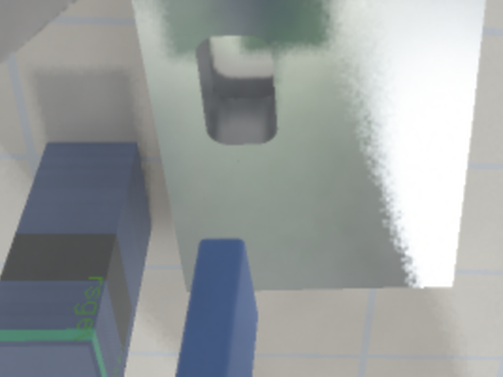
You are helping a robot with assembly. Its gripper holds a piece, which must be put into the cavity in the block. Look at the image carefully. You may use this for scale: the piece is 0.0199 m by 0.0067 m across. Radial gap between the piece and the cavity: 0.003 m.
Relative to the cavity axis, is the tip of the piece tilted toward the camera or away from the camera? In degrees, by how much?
0°
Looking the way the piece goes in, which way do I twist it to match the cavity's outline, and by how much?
Clockwise, 3°
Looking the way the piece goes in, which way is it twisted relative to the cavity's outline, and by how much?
Counterclockwise, 3°
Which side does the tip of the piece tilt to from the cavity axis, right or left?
Right
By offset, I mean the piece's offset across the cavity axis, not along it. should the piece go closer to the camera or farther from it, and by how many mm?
closer to the camera, 10.5 mm
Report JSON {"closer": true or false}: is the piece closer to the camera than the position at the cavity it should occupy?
{"closer": false}
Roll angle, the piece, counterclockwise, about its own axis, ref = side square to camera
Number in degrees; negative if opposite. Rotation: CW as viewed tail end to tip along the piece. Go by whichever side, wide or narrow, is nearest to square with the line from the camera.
12
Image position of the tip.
(230, 279)
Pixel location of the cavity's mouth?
(238, 93)
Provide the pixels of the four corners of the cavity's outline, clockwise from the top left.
(193, 36), (271, 35), (278, 143), (208, 145)
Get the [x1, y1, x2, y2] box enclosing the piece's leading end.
[198, 236, 259, 317]
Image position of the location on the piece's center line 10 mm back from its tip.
(221, 343)
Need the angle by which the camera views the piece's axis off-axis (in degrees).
57
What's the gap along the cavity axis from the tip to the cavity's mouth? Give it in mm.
28.2 mm
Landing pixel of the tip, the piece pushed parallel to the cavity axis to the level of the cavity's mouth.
(242, 135)
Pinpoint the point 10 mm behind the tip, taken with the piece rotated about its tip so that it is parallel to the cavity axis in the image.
(224, 344)
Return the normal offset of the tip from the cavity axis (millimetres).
10.6
